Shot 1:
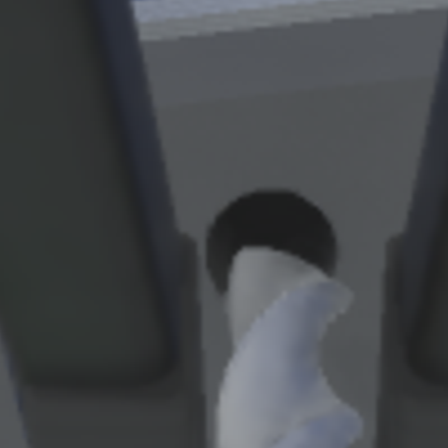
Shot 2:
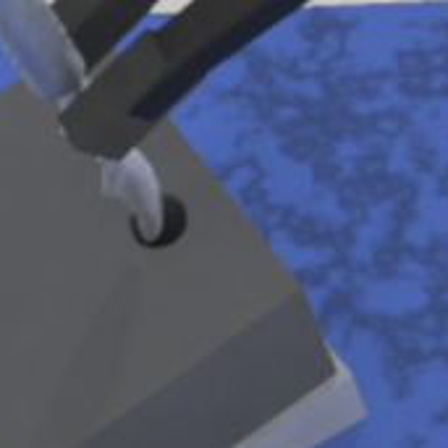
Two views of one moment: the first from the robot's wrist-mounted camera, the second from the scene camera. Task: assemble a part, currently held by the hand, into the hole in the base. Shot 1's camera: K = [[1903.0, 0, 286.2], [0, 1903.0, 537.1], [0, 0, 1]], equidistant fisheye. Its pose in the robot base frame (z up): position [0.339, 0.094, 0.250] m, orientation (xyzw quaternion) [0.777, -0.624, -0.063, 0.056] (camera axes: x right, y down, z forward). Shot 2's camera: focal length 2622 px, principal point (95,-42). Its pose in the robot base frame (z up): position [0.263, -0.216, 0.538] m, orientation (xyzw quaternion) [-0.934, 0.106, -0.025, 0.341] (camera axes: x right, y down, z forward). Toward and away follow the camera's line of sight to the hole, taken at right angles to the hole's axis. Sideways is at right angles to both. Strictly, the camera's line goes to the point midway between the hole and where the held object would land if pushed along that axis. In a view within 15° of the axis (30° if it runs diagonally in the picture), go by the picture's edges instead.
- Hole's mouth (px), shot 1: (271,255)
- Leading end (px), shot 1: (289,283)
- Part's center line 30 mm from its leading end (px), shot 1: (290,406)
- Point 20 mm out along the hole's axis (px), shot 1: (269,314)
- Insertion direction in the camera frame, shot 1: [0.00, -0.40, 0.92]
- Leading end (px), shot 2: (150,217)
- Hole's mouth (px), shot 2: (158,220)
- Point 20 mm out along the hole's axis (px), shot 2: (137,178)
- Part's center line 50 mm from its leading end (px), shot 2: (83,114)
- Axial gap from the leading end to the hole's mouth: 5.9 mm
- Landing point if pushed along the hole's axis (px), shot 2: (156,229)
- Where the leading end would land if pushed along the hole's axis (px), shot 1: (289,266)
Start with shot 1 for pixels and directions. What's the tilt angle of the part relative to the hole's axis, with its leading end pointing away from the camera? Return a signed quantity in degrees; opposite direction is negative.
-3
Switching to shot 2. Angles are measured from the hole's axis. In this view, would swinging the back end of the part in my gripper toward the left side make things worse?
Yes
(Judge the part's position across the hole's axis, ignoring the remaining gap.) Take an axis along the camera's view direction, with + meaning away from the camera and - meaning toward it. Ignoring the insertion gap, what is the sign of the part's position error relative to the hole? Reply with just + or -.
-
